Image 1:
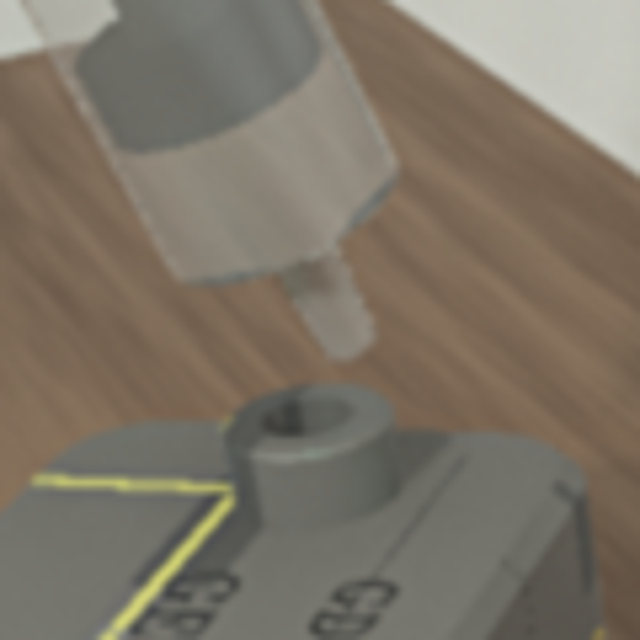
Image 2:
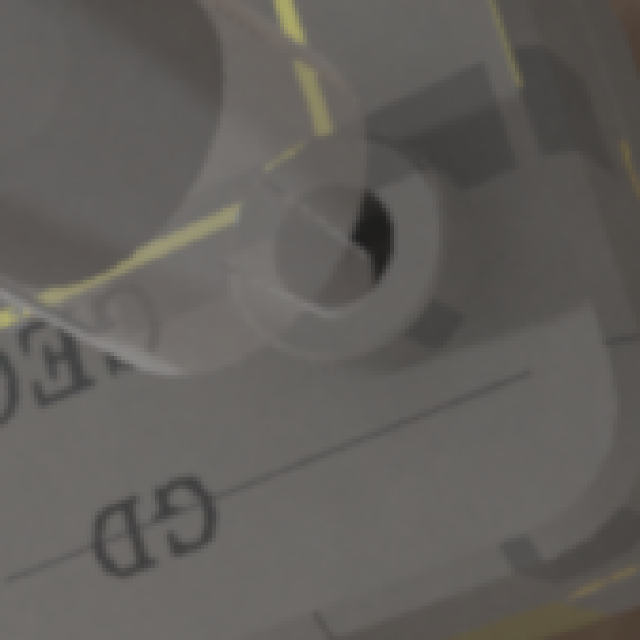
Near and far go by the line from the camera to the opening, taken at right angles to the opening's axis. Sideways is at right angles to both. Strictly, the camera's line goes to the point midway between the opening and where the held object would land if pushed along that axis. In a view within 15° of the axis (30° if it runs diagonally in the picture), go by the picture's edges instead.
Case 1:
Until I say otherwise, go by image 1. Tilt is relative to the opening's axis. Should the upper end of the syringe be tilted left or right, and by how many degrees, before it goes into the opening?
Right, 17 degrees

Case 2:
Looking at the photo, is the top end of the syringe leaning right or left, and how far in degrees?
Left, 17°

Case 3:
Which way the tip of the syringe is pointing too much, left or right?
It points too much to the right.

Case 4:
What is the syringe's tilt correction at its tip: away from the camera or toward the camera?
The tip needs 2° toward the camera.

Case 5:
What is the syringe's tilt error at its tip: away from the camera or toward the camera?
The tip is off by 2° away from the camera.

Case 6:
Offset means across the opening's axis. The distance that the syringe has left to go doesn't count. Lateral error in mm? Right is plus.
4.3 mm
